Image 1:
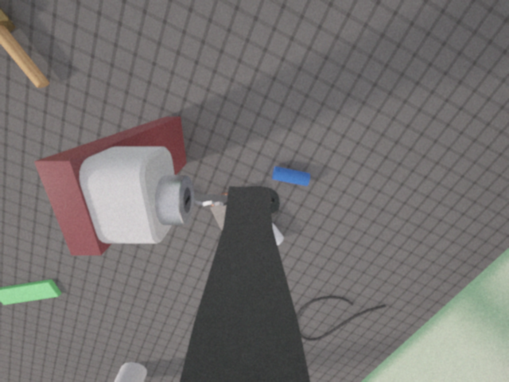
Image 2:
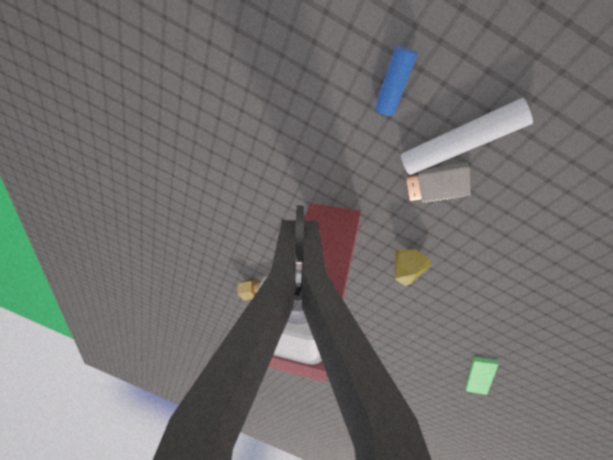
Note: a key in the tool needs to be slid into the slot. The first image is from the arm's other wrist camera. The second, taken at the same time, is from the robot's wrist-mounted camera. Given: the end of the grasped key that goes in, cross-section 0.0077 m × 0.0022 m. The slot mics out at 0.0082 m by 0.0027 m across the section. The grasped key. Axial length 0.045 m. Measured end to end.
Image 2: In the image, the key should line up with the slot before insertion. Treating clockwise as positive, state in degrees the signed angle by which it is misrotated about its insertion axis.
-15.5°
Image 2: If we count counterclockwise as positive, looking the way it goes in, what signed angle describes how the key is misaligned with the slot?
15.5°
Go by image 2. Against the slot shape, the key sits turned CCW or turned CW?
CCW
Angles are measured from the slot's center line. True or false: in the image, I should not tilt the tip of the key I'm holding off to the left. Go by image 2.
True
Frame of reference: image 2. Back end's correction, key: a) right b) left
b
